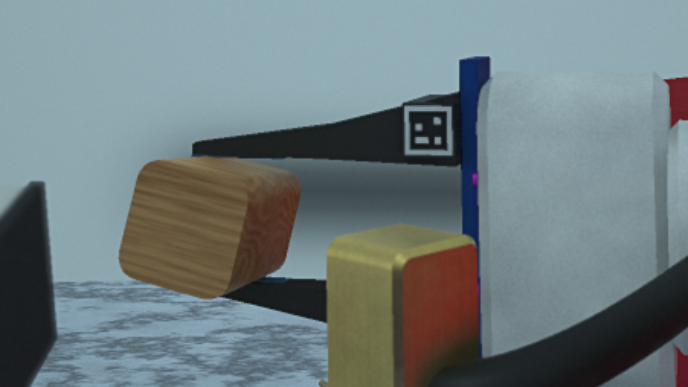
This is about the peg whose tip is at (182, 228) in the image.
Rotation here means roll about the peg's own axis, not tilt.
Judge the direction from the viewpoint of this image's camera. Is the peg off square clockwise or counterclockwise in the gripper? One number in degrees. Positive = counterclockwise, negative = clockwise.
-12.8

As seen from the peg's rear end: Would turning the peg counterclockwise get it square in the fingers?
no

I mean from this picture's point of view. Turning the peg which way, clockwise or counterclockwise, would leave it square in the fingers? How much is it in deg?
12.8° counterclockwise

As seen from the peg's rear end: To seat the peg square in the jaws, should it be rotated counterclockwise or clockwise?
clockwise
